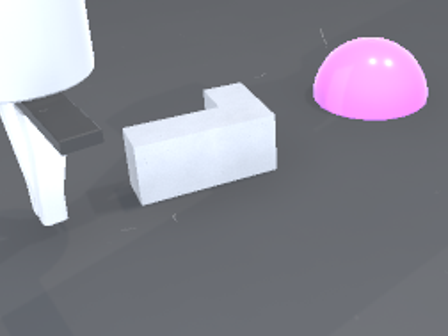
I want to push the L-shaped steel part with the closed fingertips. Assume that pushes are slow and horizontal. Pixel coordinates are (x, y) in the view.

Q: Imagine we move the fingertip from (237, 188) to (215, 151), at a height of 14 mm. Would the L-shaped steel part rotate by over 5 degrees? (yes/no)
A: no
